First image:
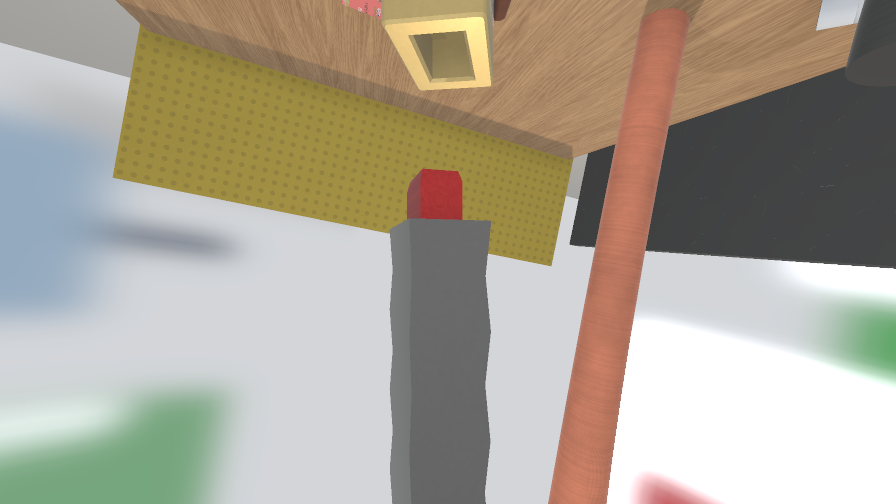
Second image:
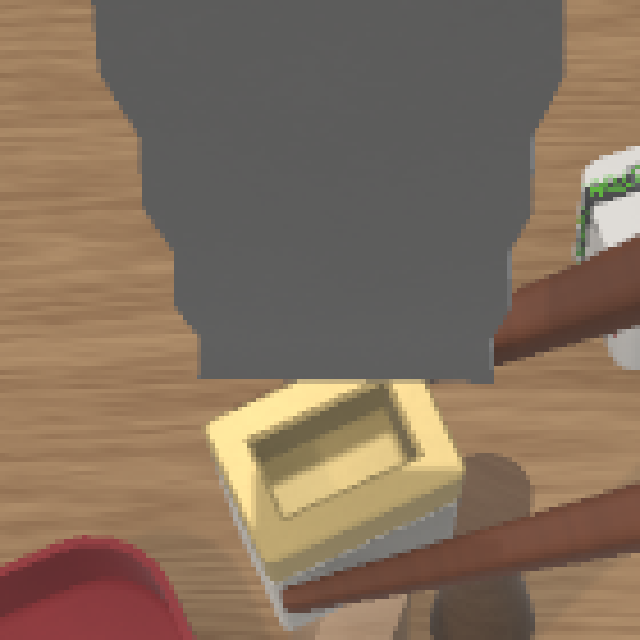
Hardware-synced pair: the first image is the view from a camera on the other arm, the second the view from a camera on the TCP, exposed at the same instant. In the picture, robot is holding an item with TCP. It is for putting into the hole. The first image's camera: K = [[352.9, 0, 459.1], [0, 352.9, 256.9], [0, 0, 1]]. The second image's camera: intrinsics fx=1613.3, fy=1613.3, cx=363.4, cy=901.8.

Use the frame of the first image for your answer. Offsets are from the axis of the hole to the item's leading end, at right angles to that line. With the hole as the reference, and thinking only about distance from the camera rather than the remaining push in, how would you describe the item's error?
Closer to the camera than the target
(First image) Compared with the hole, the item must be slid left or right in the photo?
Right
